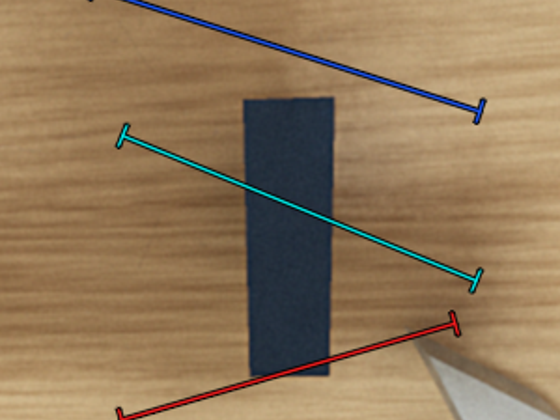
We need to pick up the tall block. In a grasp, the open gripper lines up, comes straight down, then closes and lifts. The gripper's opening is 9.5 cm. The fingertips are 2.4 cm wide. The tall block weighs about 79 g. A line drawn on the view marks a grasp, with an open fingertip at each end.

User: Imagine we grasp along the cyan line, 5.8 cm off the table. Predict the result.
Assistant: It's held firmly, and lifts cleanly.
